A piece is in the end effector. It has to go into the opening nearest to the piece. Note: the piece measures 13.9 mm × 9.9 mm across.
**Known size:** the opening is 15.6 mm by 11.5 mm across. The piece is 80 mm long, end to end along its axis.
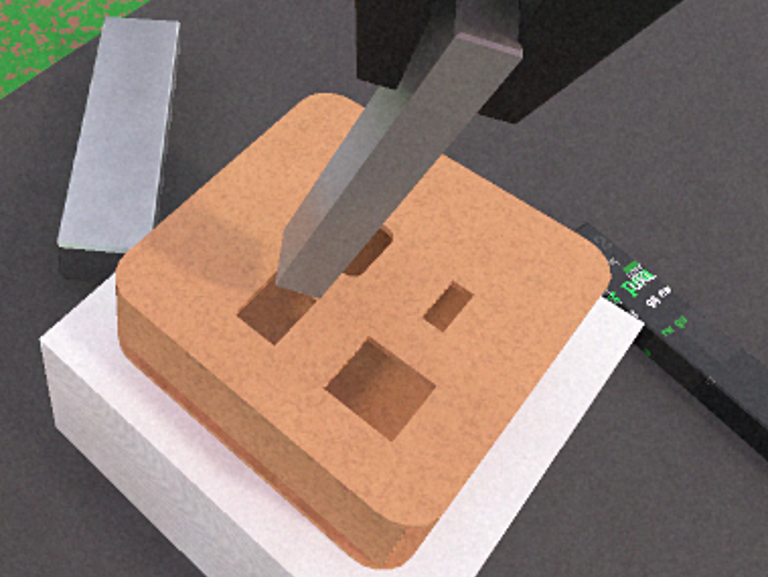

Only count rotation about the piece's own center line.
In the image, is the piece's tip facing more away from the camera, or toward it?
away
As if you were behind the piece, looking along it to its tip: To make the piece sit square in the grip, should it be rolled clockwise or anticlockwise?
clockwise
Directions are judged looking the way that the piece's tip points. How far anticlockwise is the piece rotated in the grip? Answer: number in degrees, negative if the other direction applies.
+6
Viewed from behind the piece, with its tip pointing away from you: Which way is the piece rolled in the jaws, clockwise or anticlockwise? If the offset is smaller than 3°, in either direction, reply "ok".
anticlockwise
